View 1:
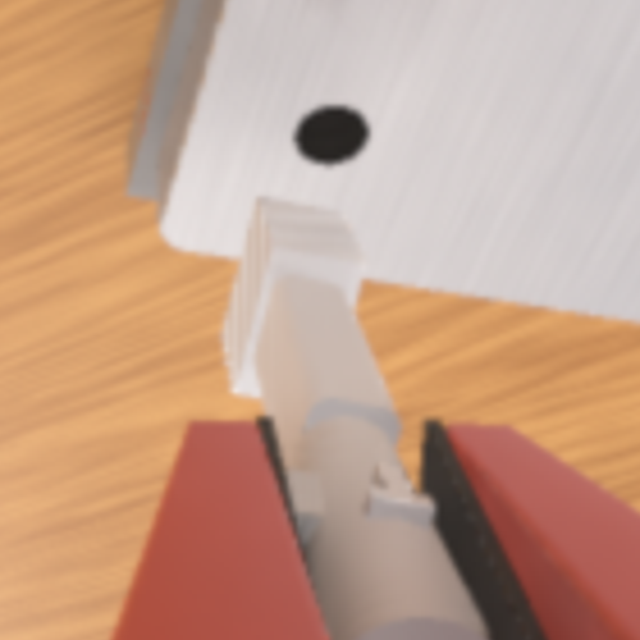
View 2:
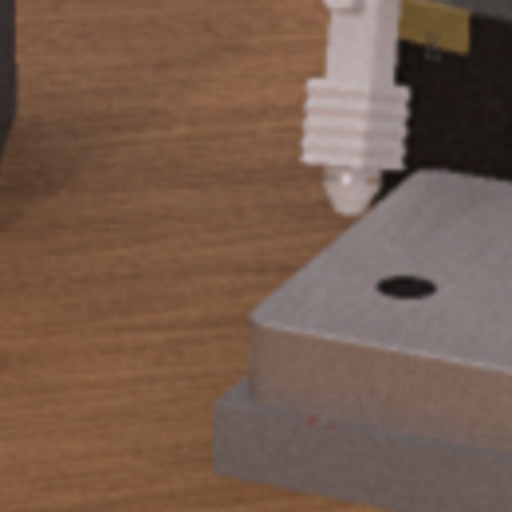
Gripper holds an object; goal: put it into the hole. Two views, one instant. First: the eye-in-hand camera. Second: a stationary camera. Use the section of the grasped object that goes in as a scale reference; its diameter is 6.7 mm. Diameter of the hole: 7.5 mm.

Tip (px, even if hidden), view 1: (274, 251)
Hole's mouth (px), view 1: (331, 135)
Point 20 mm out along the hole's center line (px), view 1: (368, 279)
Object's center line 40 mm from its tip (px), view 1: (361, 524)
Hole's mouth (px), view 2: (406, 287)
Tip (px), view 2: (348, 213)
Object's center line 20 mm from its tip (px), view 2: (362, 43)
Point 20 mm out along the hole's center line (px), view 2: (412, 130)
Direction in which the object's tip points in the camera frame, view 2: [-0.08, 0.99, 0.06]
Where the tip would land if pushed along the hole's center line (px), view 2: (346, 298)
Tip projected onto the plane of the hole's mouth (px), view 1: (262, 178)
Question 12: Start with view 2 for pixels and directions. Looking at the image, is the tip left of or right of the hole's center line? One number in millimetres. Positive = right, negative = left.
-7
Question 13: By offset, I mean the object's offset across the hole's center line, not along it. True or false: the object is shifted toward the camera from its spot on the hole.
True
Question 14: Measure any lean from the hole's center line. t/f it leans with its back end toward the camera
false
